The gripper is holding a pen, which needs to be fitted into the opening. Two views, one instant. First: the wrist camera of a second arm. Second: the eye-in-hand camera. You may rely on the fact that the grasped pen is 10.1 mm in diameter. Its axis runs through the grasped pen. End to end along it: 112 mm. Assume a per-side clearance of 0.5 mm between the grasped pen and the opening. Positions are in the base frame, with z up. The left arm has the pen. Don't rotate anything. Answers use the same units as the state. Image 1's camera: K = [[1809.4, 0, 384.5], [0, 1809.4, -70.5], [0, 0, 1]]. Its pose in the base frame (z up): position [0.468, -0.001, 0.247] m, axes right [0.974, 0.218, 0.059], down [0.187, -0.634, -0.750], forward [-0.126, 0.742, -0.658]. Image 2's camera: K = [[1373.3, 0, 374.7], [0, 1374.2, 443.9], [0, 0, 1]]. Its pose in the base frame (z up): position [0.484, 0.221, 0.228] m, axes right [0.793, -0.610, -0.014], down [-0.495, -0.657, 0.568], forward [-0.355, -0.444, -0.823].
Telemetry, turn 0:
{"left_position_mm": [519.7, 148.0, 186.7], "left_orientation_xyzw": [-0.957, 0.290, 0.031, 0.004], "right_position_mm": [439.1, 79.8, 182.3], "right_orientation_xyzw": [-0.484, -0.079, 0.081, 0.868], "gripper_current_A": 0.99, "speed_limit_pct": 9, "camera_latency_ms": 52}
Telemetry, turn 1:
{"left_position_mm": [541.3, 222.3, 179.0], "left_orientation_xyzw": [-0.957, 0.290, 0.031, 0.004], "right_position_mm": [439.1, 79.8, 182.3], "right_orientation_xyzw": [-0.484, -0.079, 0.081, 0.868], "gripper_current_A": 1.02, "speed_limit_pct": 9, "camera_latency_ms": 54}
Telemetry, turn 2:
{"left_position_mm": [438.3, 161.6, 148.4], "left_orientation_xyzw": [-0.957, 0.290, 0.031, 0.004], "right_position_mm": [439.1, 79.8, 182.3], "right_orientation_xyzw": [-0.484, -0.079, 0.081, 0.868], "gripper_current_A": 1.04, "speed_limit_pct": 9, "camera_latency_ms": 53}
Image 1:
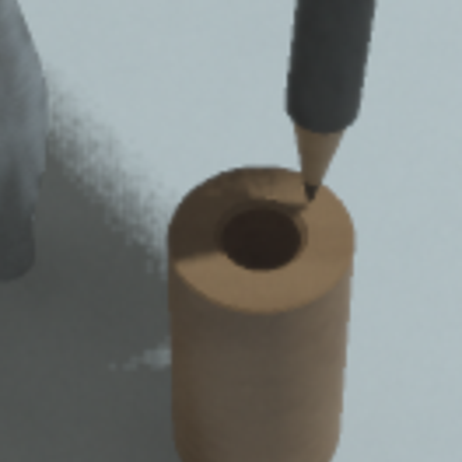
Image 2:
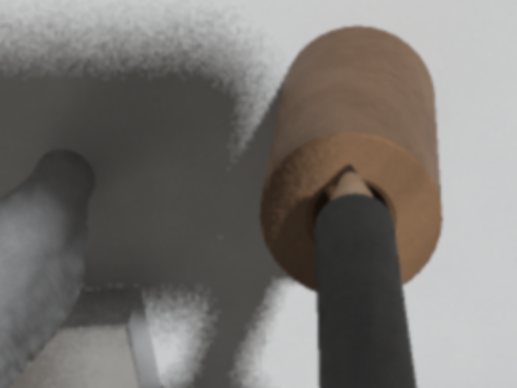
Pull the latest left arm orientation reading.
[-0.957, 0.290, 0.031, 0.004]
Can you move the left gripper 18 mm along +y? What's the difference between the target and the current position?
[0.0, 18.0, 0.0]
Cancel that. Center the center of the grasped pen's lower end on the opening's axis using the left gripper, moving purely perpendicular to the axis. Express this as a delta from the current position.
[-5.2, -6.9, 0.0]
